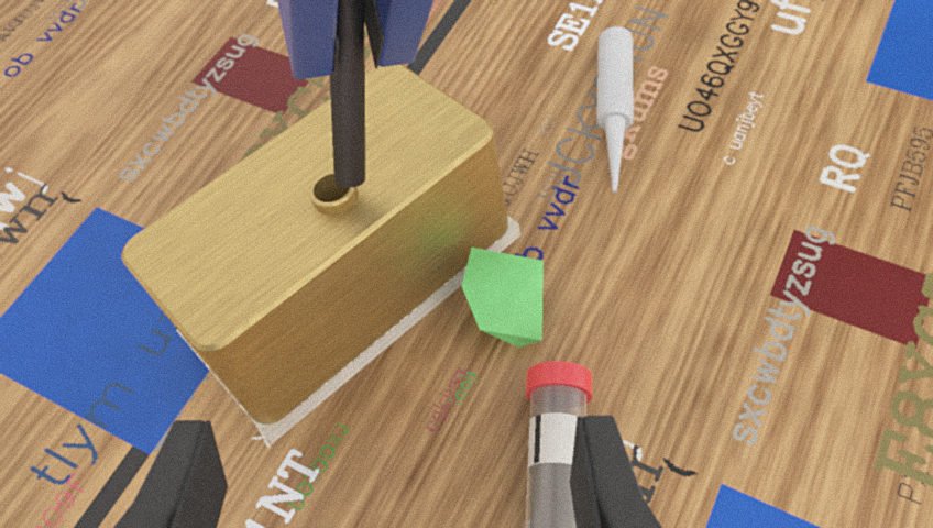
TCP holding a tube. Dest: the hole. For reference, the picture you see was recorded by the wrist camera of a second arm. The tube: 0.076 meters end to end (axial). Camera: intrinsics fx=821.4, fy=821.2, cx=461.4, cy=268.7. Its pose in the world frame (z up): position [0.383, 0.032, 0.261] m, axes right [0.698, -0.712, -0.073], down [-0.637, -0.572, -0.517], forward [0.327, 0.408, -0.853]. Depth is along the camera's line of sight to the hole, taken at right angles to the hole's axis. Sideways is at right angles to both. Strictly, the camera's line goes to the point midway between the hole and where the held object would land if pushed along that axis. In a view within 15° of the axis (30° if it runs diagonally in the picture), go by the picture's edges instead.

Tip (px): (350, 177)
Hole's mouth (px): (331, 187)
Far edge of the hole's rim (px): (326, 175)
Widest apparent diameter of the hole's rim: 39 px
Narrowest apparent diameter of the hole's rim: 27 px
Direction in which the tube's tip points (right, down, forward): [-0.07, 0.71, 0.70]
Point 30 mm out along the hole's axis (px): (302, 117)
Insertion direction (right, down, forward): [0.15, 0.58, 0.80]
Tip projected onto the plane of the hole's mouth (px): (354, 188)
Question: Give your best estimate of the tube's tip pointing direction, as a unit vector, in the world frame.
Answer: [-0.28, -0.07, -0.96]
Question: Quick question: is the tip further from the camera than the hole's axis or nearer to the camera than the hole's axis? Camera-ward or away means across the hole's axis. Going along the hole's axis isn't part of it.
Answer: Nearer
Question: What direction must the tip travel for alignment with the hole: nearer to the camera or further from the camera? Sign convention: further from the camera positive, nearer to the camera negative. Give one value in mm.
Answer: +3.9
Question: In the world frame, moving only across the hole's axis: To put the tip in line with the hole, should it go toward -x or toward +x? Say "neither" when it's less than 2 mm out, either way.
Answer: -x
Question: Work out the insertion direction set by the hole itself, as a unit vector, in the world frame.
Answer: [-0.01, -0.12, -0.99]
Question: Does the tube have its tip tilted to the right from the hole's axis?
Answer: No
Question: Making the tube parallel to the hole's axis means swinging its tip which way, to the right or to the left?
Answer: Right
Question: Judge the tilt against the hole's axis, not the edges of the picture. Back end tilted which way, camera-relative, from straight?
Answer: Away from the camera.
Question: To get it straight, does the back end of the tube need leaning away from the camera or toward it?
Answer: Toward the camera
